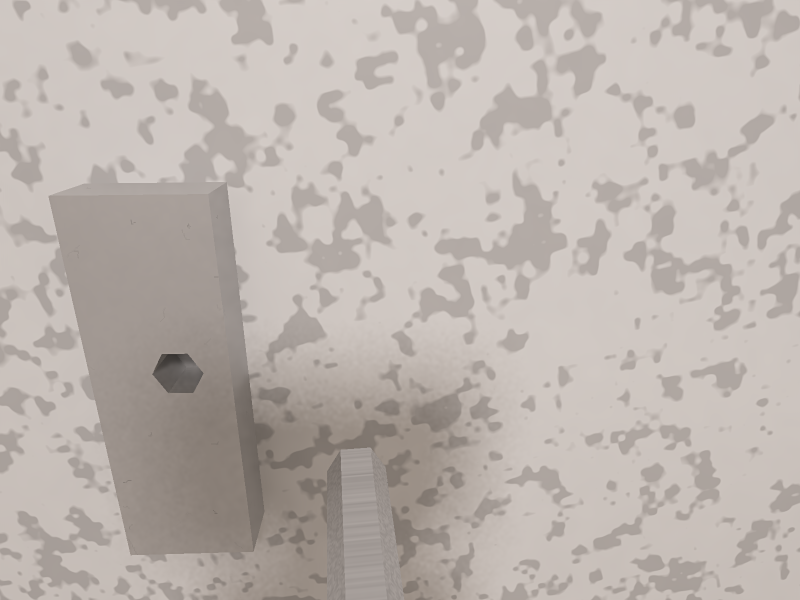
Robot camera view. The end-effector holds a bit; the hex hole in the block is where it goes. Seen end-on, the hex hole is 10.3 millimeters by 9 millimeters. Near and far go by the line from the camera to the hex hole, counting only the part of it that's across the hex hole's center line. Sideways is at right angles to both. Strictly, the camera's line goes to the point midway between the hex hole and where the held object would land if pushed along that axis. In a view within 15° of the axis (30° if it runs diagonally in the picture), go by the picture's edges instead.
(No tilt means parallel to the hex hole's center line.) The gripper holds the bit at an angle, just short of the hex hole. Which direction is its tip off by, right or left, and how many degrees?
Left, 6 degrees

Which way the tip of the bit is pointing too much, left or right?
It points too much to the left.

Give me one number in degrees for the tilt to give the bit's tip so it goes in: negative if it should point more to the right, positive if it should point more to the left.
-6°

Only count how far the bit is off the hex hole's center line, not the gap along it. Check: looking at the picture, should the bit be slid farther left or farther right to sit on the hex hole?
Farther left

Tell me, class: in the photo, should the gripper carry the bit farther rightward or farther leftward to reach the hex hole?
It should carry it farther leftward.
